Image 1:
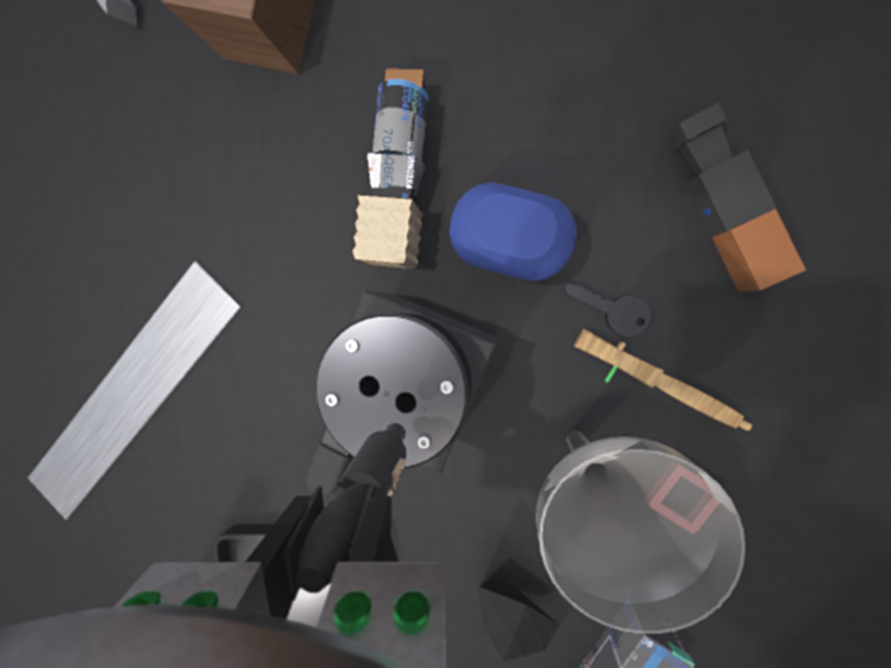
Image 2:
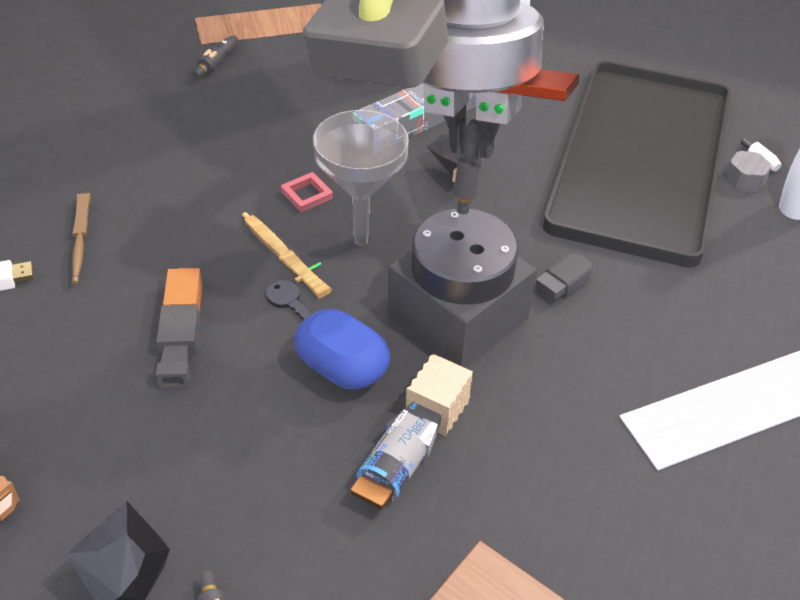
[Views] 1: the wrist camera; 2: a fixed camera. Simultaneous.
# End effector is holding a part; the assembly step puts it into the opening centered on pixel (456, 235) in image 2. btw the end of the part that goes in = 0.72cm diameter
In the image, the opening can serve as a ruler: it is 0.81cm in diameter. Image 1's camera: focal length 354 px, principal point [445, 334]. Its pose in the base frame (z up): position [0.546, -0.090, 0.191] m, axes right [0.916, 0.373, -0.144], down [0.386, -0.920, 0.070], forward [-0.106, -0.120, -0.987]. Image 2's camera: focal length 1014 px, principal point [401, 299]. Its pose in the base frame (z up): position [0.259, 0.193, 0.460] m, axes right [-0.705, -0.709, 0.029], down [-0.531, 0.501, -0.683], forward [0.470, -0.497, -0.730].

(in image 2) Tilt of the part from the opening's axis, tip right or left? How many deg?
Left, 2.1°
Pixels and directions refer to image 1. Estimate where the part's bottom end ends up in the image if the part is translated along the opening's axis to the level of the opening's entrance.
[405, 420]
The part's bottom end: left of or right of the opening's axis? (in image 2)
Right
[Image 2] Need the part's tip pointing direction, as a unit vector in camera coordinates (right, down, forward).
[-0.08, 0.77, 0.63]
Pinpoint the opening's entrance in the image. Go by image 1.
[405, 402]
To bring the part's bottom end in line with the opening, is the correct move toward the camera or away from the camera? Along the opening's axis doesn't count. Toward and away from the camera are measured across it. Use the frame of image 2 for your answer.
Toward
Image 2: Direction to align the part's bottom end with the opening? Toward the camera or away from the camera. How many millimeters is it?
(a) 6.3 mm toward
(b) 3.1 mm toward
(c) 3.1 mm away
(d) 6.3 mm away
a
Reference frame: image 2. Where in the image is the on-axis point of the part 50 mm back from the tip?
[473, 133]
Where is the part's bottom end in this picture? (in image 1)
[395, 432]
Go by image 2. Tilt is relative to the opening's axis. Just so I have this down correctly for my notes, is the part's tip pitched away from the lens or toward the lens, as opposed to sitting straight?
Toward
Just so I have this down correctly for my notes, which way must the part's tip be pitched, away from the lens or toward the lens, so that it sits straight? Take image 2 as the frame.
Away
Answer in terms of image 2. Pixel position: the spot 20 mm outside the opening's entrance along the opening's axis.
[459, 209]
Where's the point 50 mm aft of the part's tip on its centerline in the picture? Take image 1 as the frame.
[328, 549]
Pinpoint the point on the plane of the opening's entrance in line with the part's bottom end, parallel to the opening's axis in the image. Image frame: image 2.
[461, 228]
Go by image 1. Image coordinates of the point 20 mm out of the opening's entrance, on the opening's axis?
[389, 419]
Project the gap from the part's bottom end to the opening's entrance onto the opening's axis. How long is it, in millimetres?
13.2 mm
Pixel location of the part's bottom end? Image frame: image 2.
[462, 211]
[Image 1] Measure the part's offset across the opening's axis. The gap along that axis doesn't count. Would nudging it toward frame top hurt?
No
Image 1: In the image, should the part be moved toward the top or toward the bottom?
Top
